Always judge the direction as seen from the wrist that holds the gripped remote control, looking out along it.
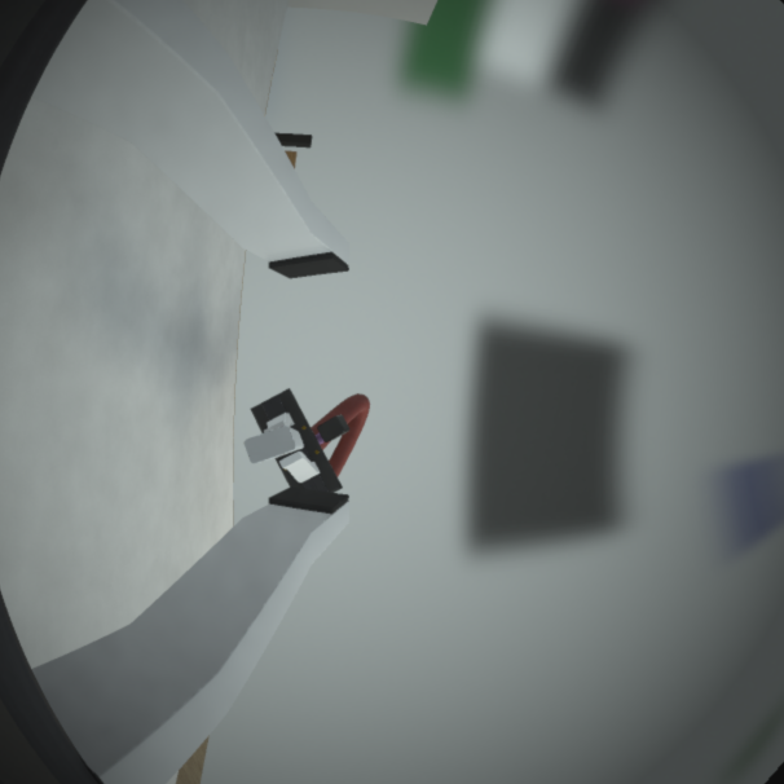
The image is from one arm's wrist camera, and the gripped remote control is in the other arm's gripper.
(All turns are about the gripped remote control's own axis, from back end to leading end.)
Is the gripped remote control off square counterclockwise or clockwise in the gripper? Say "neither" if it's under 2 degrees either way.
counterclockwise
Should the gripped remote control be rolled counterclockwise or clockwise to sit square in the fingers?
clockwise
